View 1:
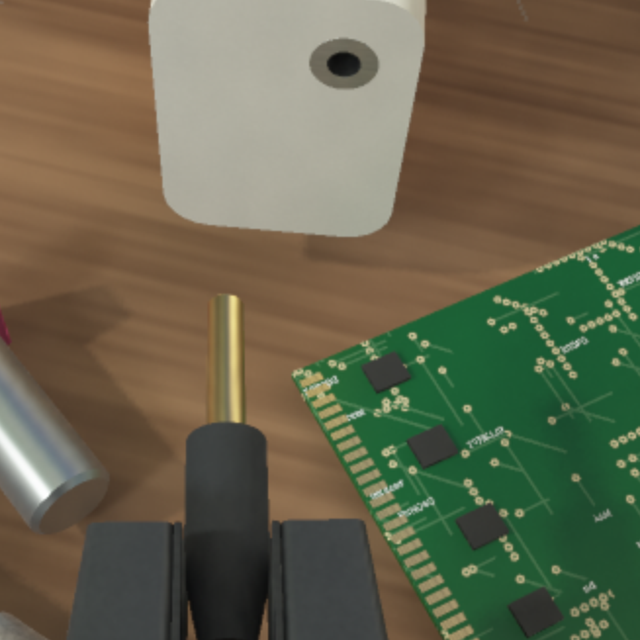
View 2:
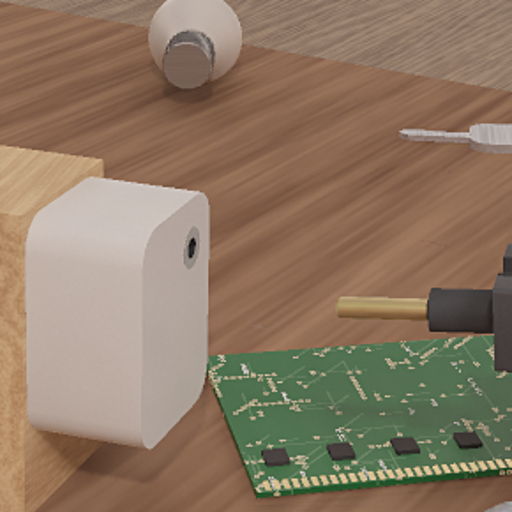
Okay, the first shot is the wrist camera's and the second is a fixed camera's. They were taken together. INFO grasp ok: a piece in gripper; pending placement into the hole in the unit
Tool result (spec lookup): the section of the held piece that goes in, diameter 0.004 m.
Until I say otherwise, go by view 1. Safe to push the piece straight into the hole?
Not yet. Tilt the piece's rear end 6.5° to the left and 4.8° further from the camera, pivoting on its tip. Move the piece 10.8 mm to the right and 3.2 mm nearer to the camera. Then slide it straight in.
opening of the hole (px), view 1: [344, 64]
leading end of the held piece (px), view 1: [225, 301]
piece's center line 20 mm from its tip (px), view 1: [226, 460]
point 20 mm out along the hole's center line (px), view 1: [334, 192]
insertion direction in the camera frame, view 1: [0.09, -0.87, 0.49]
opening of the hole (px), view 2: [191, 248]
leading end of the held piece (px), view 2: [337, 307]
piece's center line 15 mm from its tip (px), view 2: [415, 309]
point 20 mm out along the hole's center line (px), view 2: [286, 262]
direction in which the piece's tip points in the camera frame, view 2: [-0.99, -0.01, 0.15]
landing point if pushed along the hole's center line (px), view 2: [169, 281]
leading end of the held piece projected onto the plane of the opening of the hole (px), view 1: [255, 73]
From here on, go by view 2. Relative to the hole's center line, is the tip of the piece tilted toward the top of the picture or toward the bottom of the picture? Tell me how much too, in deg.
down, 6.9°
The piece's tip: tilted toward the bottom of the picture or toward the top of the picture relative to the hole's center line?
down
